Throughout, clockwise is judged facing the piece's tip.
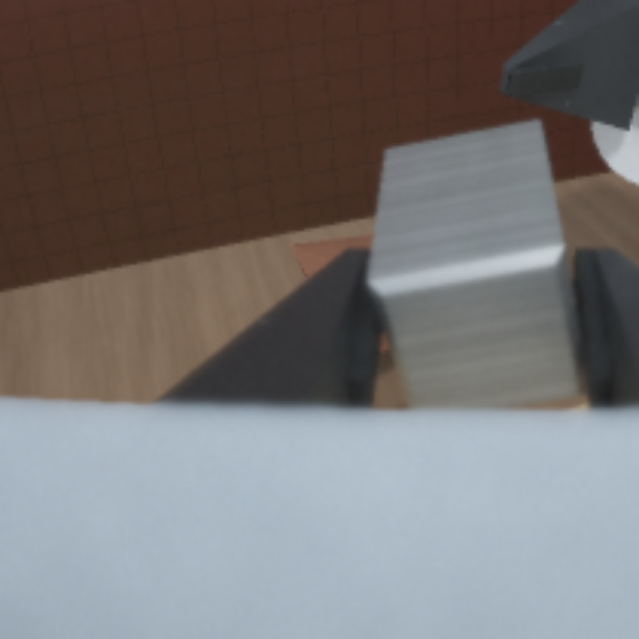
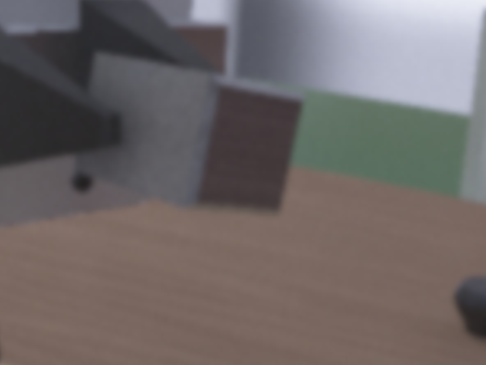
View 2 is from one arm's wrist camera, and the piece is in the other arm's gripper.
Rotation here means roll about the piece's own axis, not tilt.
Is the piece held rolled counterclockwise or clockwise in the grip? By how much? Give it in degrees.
11° clockwise
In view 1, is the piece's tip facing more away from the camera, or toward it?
away
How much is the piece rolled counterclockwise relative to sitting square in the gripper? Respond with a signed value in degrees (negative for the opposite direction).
-11
